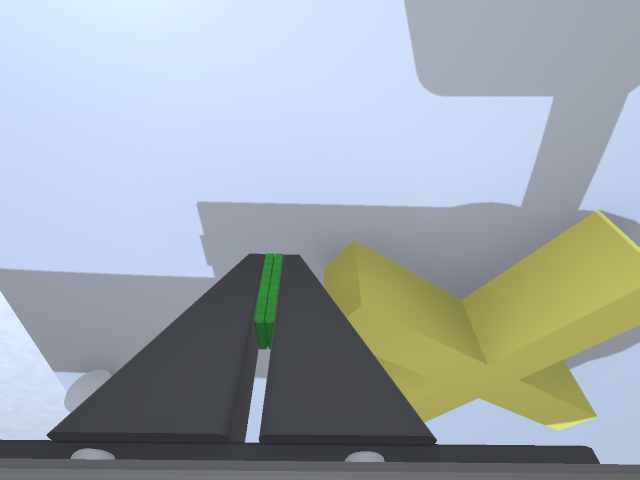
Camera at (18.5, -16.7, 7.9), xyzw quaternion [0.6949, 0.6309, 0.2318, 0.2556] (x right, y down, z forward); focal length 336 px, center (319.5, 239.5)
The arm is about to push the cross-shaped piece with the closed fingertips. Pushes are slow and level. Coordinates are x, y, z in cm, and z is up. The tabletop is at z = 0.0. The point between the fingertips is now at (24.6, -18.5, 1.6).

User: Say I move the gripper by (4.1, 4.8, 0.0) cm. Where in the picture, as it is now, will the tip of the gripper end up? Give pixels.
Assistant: (441, 343)

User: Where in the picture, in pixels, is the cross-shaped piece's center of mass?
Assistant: (469, 348)

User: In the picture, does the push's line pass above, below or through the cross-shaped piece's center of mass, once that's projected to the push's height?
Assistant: Through it

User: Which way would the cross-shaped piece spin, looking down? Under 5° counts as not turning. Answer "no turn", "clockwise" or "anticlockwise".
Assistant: no turn

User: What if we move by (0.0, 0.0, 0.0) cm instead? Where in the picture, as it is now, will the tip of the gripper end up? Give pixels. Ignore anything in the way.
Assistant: (275, 267)

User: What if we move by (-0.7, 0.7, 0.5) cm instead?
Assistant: (299, 258)

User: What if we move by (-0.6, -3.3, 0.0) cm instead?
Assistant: (145, 259)

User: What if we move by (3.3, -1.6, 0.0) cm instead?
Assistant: (245, 342)

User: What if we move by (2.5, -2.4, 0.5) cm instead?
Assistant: (210, 342)
